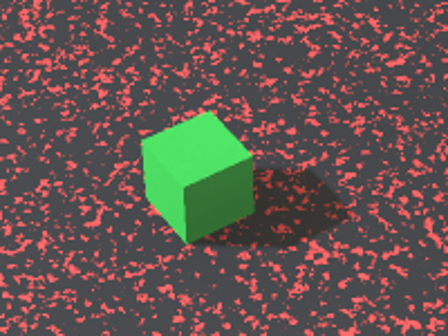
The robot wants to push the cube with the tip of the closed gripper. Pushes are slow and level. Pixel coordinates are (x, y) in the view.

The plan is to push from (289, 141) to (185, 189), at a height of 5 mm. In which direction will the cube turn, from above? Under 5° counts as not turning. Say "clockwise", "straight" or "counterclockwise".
counterclockwise
